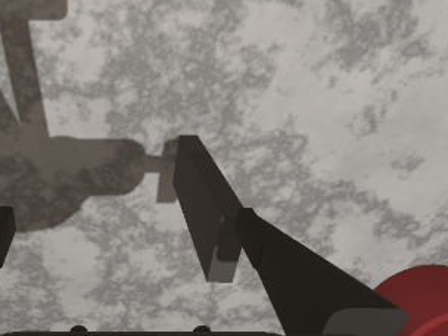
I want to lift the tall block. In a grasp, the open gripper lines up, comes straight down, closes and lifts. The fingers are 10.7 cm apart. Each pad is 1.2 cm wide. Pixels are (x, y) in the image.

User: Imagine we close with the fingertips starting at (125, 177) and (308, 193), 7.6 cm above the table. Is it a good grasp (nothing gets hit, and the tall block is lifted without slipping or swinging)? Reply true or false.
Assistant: true
